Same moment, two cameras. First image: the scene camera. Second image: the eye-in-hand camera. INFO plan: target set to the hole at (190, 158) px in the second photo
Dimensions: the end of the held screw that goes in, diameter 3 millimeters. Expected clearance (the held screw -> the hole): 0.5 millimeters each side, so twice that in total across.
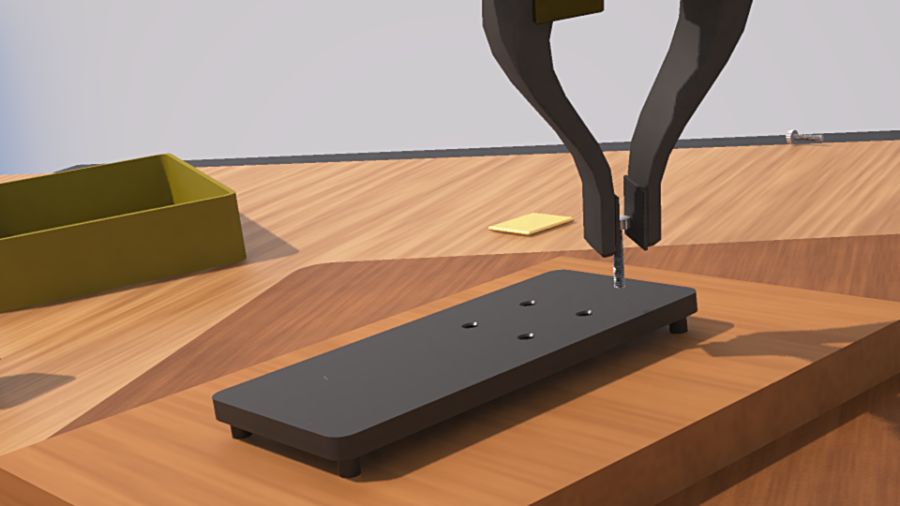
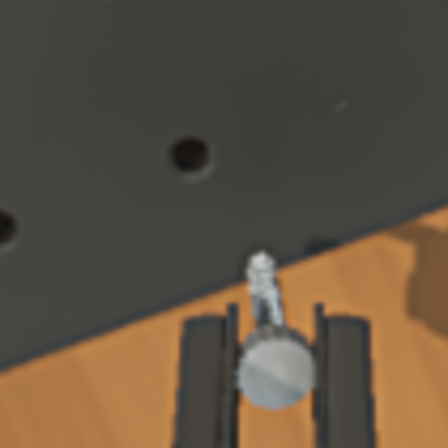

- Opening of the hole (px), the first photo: x=584, y=313
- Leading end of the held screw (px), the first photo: x=619, y=286
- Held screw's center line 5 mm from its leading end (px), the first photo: x=618, y=268
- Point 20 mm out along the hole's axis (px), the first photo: x=576, y=241
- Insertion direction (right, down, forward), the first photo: [0.13, 0.96, 0.23]
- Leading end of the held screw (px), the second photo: x=261, y=267
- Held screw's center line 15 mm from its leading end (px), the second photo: x=273, y=351
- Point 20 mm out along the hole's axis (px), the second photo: x=183, y=257
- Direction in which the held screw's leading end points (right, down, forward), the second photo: [-0.09, -0.24, 0.97]
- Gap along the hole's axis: 8 mm
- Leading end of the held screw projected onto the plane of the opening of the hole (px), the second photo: x=260, y=229
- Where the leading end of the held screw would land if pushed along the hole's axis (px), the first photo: x=622, y=314
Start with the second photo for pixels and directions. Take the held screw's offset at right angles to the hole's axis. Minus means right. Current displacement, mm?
-7 mm
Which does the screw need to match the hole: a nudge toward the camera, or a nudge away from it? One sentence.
It needs a nudge toward the camera.
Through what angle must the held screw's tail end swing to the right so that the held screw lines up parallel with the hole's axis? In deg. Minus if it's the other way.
-4
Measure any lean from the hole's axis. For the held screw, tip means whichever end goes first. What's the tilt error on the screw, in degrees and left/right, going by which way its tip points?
4° left
